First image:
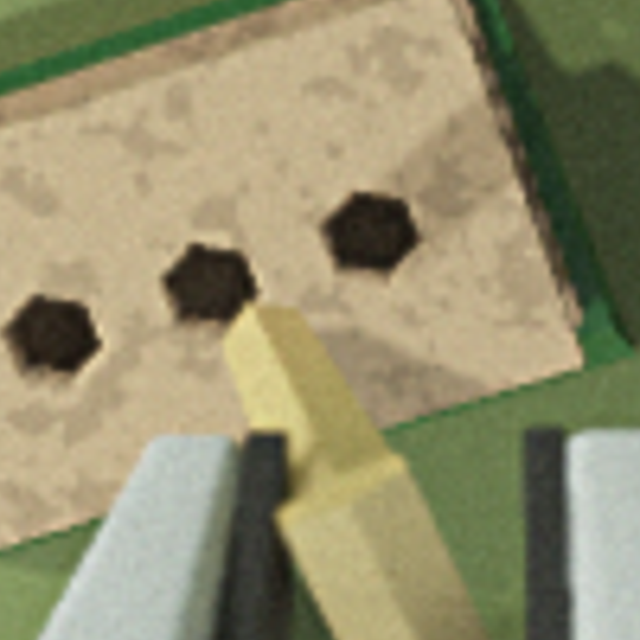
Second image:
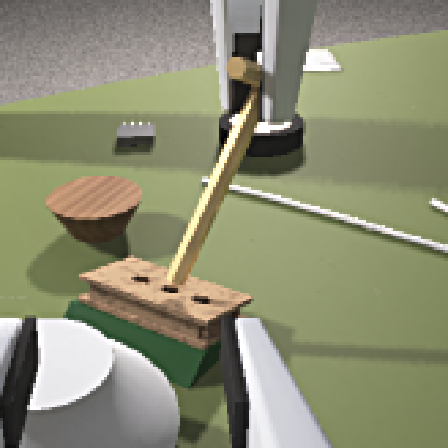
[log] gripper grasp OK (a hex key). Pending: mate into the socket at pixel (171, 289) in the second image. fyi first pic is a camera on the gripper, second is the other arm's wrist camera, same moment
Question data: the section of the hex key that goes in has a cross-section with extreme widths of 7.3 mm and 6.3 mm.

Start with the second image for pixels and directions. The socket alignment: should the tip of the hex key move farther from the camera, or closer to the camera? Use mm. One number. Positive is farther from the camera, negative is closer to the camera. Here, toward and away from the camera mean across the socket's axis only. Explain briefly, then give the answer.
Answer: The second image: tip at [174, 282], socket at [171, 289]
The first image: tip at [269, 345], socket at [212, 289]
Let g be the gap along the axis, d the offset away from the second image's camera, and s the offset to the right in the second image
s ≈ 0.9 mm
In the second image it looks 2.5 mm out along the axis: 0.93 g + 0.37 d = 2.5
In the first image it looks 5.4 mm across the axis (right is positive): -0.94 d + 0.35 s = 5.4
Solving: g = 4.8 mm, d = -5.4 mm
Answer: 5.4
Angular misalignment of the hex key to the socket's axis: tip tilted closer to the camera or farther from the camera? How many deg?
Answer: closer, 2 degrees
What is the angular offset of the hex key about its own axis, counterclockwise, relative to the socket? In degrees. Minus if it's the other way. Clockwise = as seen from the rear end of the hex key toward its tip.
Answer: 5
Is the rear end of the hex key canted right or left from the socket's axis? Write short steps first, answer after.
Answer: Tip at [174, 282]
50 mm back along its center line: [232, 156]
If it were straight, that would be at [189, 145]
The difference has a component of 44.0 px right
At about 2.94 px/mm, that's 44.0 / 2.94 = 15.0 mm
Its rear end leans asin(15.0 / 50) = 17° that way, so its tip points left
Answer: right
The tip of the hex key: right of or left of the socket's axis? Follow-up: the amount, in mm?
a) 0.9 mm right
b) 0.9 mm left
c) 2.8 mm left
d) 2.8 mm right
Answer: a
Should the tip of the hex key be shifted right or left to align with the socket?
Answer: left
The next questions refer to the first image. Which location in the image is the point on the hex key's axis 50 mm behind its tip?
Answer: [323, 456]
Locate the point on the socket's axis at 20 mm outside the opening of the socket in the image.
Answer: [179, 393]
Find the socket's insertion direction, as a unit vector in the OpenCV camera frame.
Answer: [0.02, -0.31, 0.95]
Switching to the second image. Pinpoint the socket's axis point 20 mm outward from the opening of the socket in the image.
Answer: [176, 237]
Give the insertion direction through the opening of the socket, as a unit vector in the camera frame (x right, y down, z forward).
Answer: [-0.09, 0.95, 0.30]
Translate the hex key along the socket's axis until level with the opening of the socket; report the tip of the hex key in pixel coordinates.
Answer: [173, 294]
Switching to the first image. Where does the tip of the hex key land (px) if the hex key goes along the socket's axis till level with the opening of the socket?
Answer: [275, 321]
